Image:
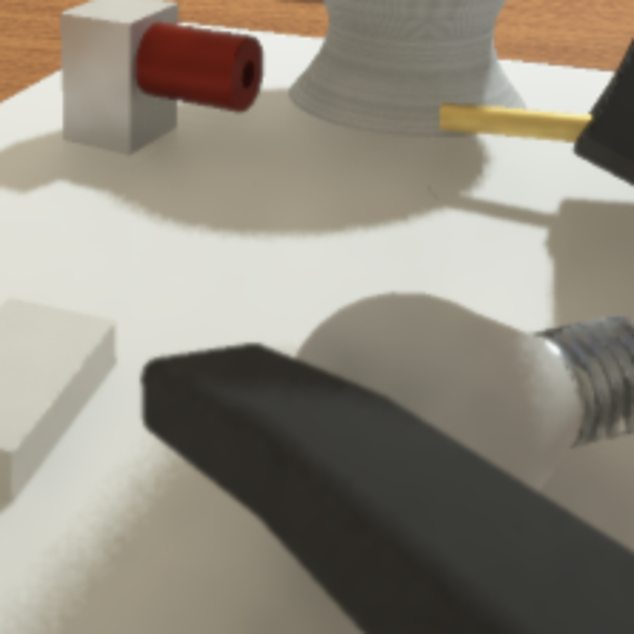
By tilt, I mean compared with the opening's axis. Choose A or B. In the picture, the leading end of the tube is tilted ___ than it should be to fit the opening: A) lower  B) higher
A

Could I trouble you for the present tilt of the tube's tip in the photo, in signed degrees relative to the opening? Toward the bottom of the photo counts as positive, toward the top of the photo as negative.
+5°

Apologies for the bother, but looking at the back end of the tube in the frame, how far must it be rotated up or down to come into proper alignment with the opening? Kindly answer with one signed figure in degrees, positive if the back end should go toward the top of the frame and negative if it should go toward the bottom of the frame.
-5°

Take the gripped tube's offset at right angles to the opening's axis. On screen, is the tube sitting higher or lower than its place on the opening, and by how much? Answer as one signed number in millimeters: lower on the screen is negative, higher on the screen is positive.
-2 mm

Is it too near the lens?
No

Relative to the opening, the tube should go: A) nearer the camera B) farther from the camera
A
